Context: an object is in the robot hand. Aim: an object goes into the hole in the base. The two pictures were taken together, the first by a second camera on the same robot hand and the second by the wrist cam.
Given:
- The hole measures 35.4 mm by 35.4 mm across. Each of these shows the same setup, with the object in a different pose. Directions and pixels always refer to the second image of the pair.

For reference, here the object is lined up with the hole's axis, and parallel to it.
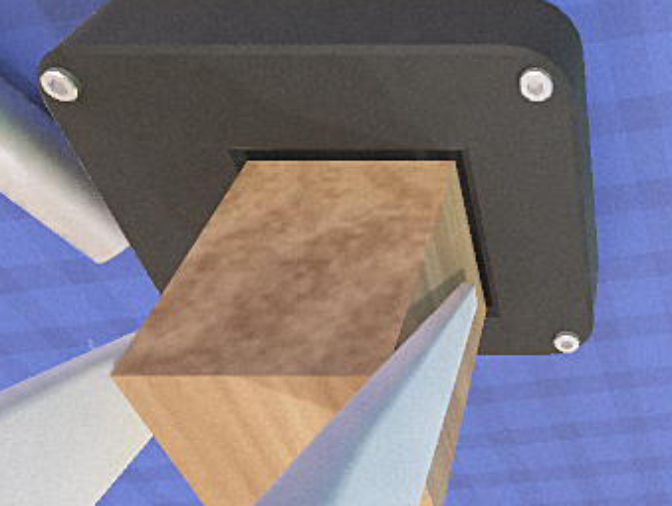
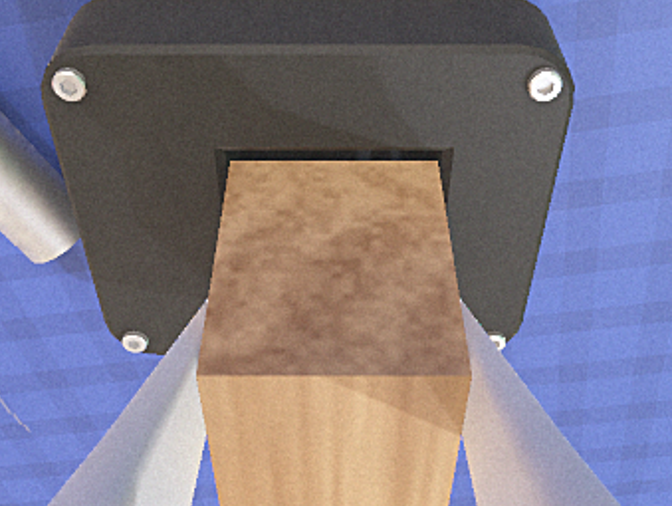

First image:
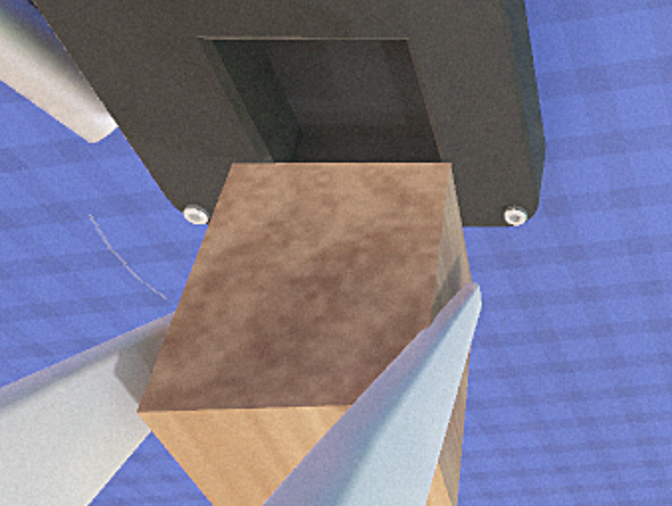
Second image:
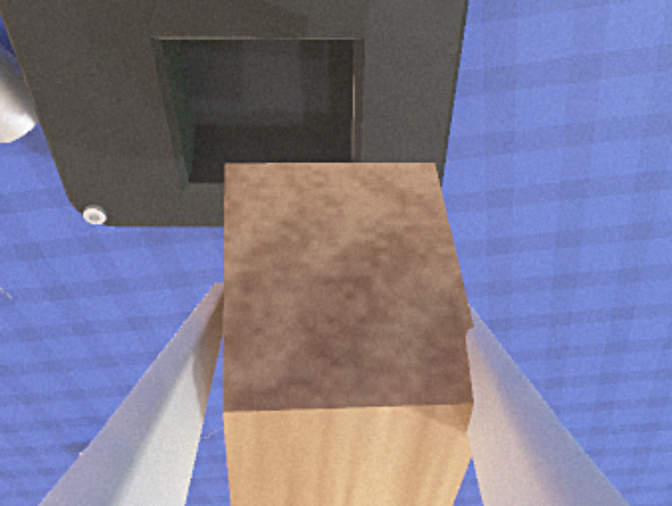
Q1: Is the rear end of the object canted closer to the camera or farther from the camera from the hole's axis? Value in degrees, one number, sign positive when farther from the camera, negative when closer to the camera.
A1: -2
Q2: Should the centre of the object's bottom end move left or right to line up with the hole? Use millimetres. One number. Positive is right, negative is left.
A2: -12.3
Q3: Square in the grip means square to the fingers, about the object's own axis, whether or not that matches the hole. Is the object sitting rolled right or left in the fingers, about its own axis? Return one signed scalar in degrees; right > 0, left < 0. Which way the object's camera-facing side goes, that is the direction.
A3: 3
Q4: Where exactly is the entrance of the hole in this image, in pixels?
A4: (264, 122)

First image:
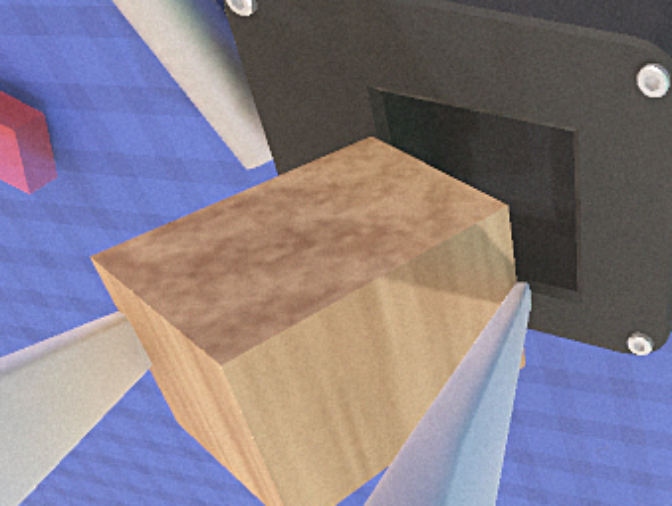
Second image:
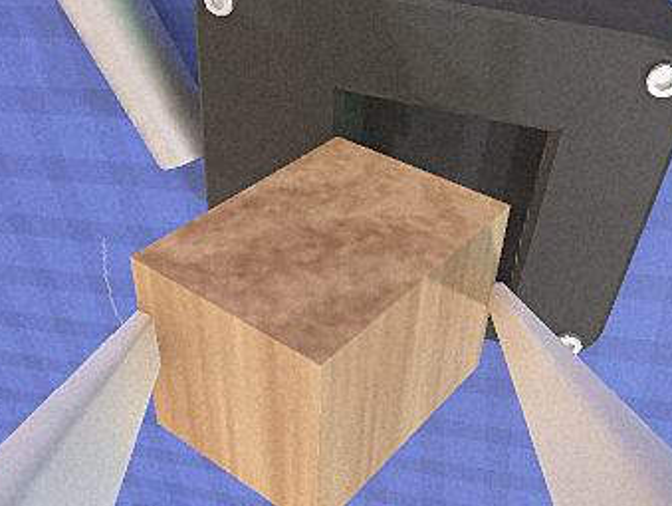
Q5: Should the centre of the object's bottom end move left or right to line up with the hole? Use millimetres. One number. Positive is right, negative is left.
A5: 0.2
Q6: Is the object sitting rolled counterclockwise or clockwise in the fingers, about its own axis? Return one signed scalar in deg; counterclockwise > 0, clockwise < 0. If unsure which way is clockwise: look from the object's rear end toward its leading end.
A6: -2
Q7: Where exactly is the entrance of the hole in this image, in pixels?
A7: (430, 202)

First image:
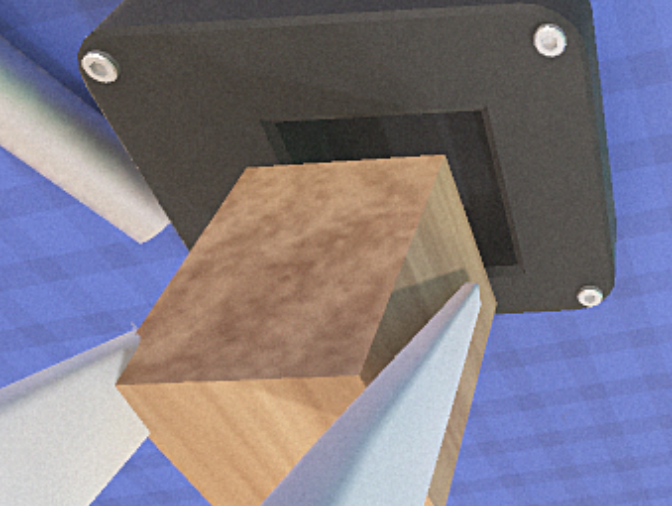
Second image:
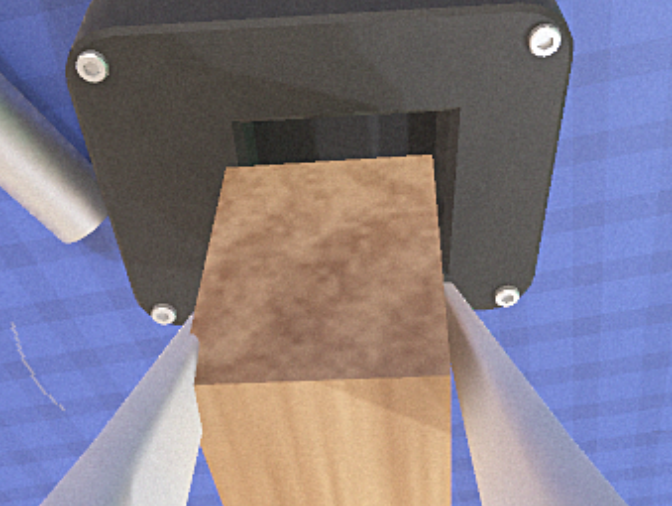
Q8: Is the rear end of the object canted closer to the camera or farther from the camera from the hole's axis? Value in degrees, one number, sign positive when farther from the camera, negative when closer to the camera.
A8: 0
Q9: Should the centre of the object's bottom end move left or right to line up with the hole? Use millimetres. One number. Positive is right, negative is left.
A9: 2.4
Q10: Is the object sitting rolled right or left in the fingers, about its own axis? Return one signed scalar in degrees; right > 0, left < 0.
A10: -6
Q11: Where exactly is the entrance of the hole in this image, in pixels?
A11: (349, 204)
